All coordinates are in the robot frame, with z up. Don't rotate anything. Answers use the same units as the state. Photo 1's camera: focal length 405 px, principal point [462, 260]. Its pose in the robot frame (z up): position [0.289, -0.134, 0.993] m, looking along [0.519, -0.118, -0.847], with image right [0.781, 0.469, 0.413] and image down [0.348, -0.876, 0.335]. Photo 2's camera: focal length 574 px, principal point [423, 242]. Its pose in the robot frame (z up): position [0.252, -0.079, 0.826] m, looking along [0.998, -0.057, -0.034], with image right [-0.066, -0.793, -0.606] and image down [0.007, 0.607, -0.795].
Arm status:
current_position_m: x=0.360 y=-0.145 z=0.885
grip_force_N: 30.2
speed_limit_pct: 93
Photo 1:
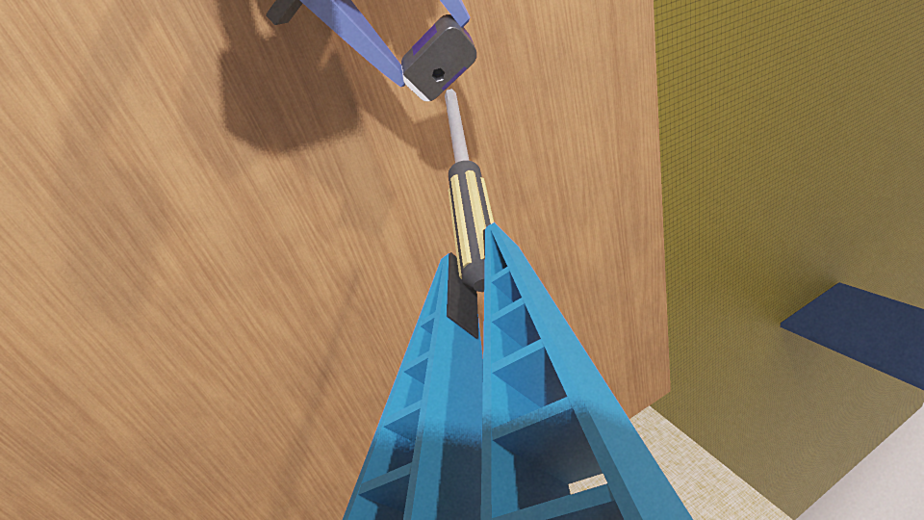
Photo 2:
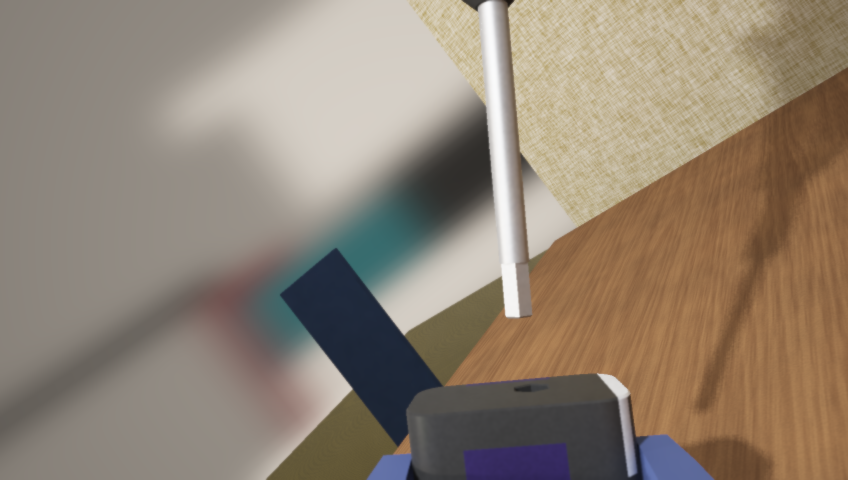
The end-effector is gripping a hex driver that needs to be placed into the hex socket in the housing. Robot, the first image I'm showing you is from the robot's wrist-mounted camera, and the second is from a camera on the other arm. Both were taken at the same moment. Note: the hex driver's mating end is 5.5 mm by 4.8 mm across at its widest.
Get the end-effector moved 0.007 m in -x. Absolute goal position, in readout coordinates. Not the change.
x=0.353 y=-0.145 z=0.885
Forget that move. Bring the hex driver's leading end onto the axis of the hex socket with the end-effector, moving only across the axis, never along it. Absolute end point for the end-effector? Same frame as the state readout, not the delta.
x=0.354 y=-0.145 z=0.886
